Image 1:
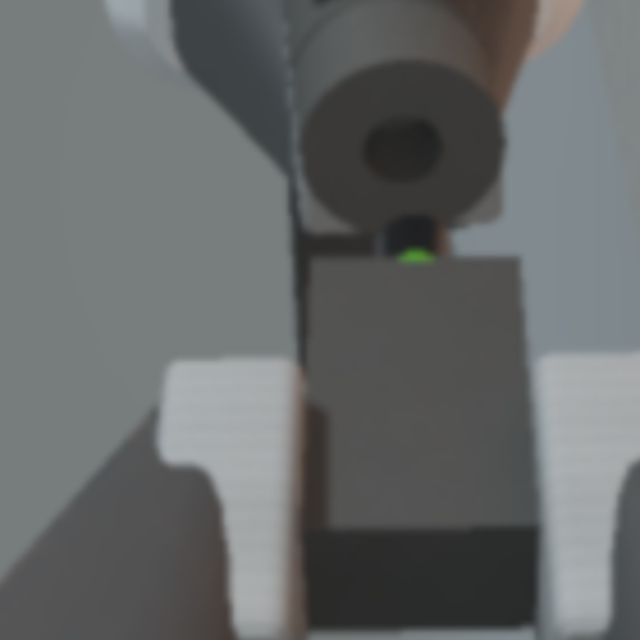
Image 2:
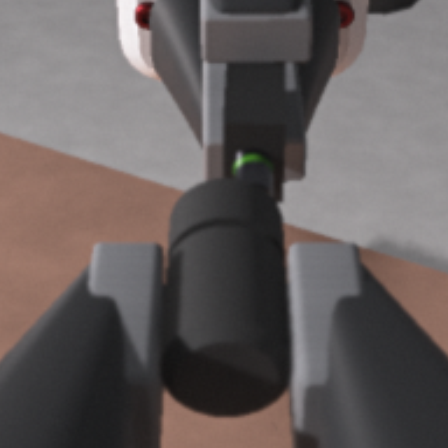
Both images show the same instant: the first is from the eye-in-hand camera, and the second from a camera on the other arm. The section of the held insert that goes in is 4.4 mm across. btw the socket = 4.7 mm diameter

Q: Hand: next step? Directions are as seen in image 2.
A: Tilt the held insert's back end 2° left and 5° away from the camera, pivoting on its tip. Shift the held insert 3 mm left. Then guide it straight in.
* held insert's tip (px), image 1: [415, 243]
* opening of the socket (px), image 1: [402, 149]
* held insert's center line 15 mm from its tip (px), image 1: [418, 415]
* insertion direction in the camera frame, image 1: [-0.10, -0.55, 0.83]
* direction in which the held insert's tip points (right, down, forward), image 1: [-0.01, -0.58, 0.82]
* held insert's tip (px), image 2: [252, 197]
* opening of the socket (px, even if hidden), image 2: [226, 225]
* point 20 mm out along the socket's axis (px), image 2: [226, 128]
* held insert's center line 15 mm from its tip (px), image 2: [254, 118]
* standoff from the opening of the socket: 5 mm
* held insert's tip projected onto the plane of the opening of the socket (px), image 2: [253, 226]
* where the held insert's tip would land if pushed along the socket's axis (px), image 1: [406, 191]
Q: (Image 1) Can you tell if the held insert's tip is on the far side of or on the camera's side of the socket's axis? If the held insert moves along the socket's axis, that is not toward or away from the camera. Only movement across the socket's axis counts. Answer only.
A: far side
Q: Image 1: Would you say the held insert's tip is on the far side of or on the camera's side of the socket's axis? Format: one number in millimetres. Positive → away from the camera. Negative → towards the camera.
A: 3
